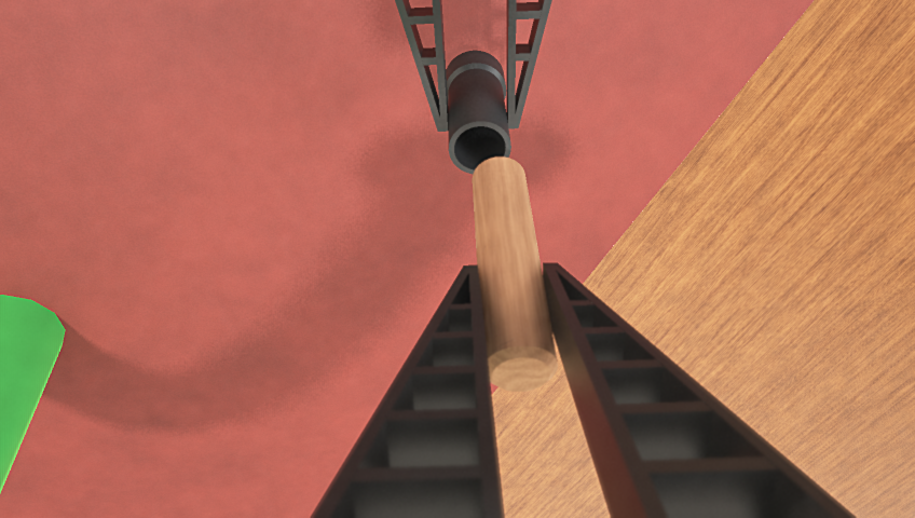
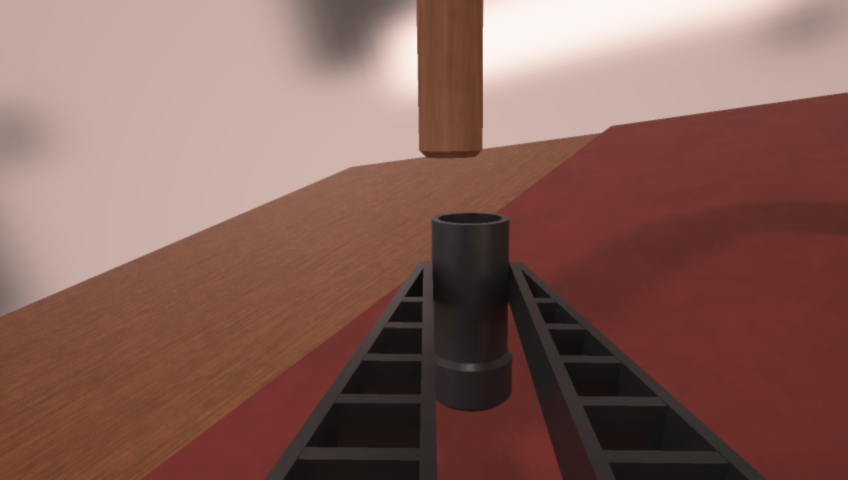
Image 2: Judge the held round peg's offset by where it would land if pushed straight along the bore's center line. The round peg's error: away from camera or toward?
Toward the camera.

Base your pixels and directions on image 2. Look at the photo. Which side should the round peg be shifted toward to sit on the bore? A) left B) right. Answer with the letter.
B
